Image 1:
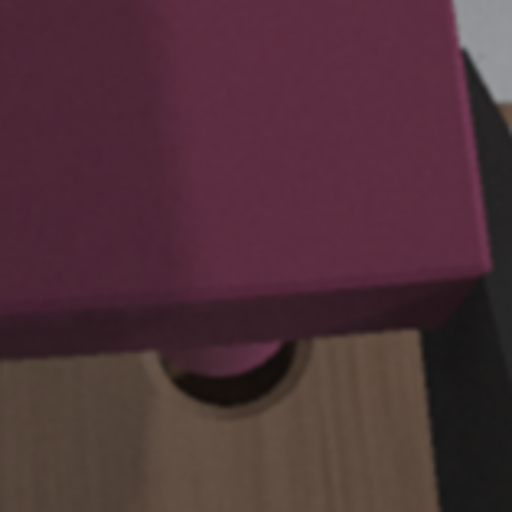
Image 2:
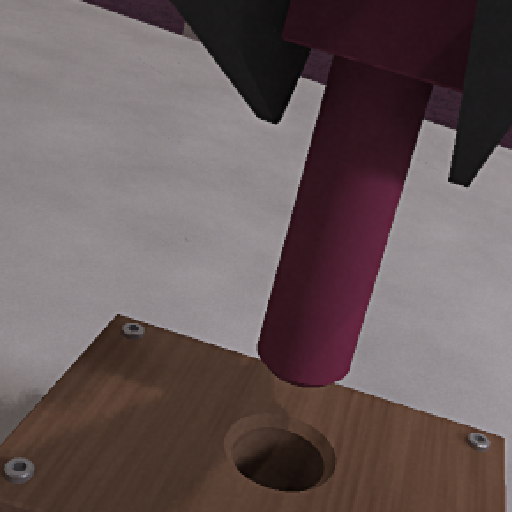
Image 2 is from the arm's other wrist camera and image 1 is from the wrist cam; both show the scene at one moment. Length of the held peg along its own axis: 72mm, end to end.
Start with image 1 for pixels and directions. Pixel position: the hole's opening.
[226, 334]
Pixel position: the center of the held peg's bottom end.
[216, 300]
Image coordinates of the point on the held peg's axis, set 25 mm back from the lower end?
[211, 243]
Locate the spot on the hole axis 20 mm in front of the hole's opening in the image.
[223, 300]
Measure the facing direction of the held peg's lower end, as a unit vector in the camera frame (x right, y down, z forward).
[0.00, 0.34, 0.94]
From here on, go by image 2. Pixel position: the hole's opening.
[280, 450]
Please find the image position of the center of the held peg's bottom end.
[300, 365]
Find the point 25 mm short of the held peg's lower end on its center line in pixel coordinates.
[338, 232]
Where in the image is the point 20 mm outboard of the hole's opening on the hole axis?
[309, 349]
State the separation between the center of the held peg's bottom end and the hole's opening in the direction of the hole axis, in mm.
16.1
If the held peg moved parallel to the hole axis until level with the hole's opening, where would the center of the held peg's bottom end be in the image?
[278, 446]
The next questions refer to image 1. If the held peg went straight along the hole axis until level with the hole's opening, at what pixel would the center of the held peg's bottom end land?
[219, 328]
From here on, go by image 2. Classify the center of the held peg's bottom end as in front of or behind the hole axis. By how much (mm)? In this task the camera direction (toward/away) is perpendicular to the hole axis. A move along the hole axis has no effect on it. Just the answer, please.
0.8 mm behind
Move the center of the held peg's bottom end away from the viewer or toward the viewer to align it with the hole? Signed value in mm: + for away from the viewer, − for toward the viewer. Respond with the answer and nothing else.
-0.8
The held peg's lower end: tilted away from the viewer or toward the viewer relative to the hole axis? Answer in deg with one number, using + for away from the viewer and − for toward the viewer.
0.0
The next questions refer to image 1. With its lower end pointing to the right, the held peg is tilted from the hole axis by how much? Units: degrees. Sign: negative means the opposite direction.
0.0
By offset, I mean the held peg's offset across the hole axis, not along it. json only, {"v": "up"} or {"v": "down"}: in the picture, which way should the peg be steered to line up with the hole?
{"v": "down"}
